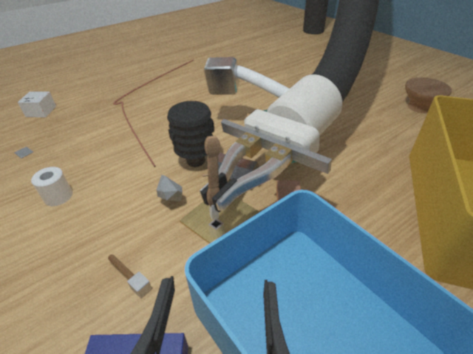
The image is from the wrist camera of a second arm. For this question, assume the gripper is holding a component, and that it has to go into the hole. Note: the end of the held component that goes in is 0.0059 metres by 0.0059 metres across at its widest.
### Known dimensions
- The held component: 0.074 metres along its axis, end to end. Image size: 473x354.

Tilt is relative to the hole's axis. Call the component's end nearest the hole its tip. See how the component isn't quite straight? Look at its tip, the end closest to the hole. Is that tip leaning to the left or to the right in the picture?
Left

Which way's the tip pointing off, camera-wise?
Toward the camera.
